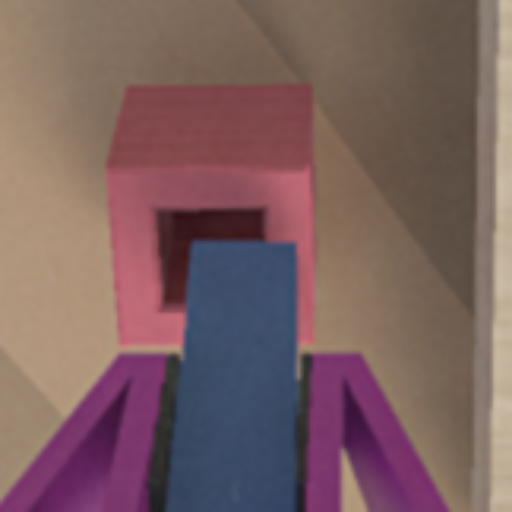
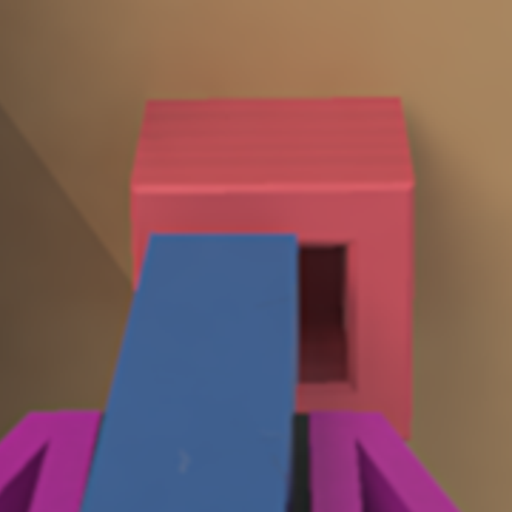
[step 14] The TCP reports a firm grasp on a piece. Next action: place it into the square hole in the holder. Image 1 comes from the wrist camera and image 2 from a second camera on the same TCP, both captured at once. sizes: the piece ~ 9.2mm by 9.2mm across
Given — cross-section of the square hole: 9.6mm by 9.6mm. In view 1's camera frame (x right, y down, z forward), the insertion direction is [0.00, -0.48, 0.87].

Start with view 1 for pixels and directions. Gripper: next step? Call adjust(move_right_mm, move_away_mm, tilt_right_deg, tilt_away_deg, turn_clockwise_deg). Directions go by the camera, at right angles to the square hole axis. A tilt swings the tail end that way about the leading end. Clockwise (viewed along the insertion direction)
adjust(-3.3, -1.3, -1, -3, -1)
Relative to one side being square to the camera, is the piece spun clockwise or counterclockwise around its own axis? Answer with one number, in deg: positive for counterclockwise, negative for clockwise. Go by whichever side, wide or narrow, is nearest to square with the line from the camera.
+4
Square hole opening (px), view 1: x=211, y=260
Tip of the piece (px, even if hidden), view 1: x=246, y=285
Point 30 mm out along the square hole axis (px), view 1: x=188, y=434
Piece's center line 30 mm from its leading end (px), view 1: x=236, y=479
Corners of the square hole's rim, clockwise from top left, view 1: x=155, y=212, x=263, y=211, x=266, y=307, x=161, y=308
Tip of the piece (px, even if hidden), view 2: x=224, y=300
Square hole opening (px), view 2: x=274, y=318
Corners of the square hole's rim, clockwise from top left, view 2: x=197, y=249, x=348, y=247, x=348, y=386, x=201, y=387
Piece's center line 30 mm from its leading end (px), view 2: x=200, y=484
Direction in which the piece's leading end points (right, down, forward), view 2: [0.02, -0.37, 0.93]
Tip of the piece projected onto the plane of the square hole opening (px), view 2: x=225, y=292
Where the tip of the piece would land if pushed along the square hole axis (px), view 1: x=247, y=278
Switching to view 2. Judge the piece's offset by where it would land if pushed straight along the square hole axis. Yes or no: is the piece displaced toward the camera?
Yes
